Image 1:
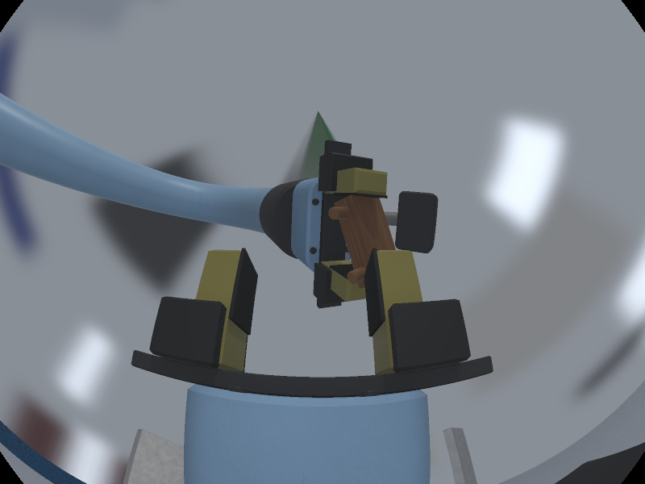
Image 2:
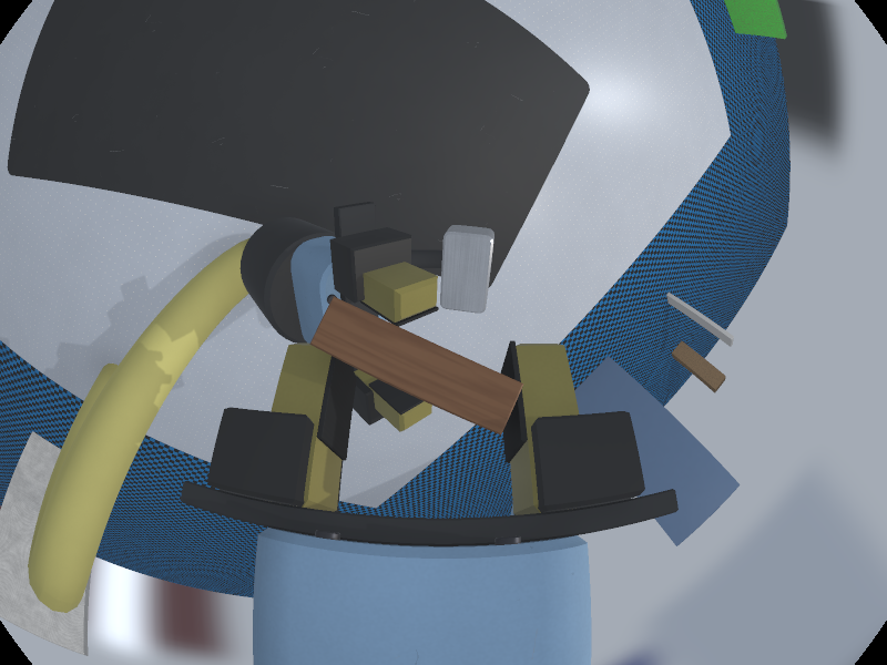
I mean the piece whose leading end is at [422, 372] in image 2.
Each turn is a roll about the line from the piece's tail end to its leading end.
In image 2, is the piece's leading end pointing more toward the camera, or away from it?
away
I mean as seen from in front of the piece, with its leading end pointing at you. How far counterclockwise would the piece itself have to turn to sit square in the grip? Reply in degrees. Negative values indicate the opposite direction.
-25
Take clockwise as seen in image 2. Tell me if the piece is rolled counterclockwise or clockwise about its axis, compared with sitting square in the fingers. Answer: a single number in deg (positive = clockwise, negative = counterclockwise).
+25
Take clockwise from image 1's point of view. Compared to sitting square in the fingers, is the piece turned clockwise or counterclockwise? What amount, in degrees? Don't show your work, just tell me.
25 degrees counterclockwise
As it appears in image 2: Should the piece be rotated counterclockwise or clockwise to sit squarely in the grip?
counterclockwise
